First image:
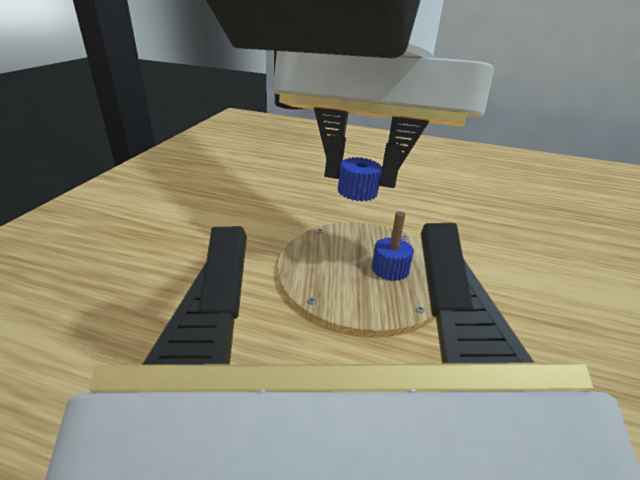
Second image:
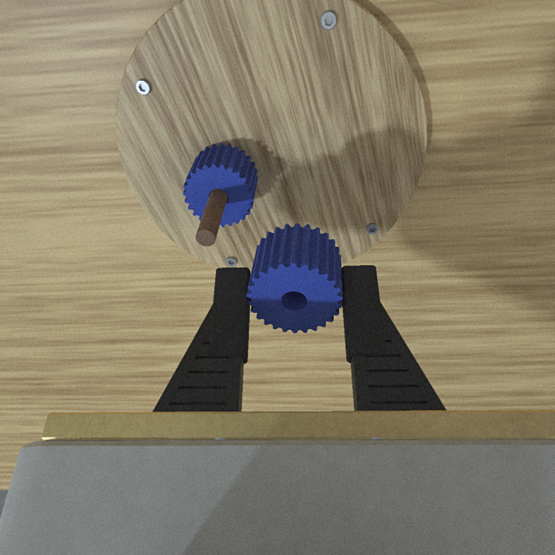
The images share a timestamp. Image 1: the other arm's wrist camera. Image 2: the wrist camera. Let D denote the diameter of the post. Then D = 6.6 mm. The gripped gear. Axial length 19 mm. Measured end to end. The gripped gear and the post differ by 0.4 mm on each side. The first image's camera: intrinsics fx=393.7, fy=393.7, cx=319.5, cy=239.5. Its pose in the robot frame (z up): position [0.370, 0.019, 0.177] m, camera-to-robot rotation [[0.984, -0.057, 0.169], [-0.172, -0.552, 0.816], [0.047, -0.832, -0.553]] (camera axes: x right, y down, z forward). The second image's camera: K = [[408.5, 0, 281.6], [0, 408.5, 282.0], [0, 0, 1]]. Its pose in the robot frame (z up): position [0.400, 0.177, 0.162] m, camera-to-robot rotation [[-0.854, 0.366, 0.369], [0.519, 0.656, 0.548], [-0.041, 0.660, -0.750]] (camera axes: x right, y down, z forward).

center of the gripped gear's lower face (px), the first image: (357, 191)
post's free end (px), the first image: (400, 213)
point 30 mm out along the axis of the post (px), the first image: (408, 170)
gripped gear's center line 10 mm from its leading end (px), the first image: (359, 178)
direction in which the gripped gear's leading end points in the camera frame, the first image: [-0.09, 0.82, 0.57]
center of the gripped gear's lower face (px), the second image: (297, 259)
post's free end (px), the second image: (205, 238)
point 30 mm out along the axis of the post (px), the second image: (185, 301)
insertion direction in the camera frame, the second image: [0.04, -0.66, 0.75]
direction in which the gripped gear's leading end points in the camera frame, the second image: [0.09, -0.66, 0.75]
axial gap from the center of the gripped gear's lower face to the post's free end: 8 mm
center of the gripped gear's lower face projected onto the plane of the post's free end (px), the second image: (298, 243)
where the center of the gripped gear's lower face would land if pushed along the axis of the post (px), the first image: (356, 202)

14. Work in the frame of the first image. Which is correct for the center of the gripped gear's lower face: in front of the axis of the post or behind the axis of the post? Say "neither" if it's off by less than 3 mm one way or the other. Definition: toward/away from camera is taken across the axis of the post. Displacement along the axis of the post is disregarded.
behind

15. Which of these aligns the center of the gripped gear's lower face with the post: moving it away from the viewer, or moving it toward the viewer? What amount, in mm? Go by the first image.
toward, 7 mm

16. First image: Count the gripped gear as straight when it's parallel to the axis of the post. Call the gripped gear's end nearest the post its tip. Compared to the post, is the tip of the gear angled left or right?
Left.

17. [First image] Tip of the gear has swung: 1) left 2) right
1

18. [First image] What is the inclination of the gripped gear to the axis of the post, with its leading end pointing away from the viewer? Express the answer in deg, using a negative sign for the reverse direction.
0.5

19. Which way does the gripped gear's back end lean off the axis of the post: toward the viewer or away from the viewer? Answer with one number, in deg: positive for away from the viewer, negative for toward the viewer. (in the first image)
-0.5

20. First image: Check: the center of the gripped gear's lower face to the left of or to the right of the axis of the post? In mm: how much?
left, 30 mm

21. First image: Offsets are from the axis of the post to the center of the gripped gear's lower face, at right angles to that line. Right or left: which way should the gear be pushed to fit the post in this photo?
It should be pushed to the right.
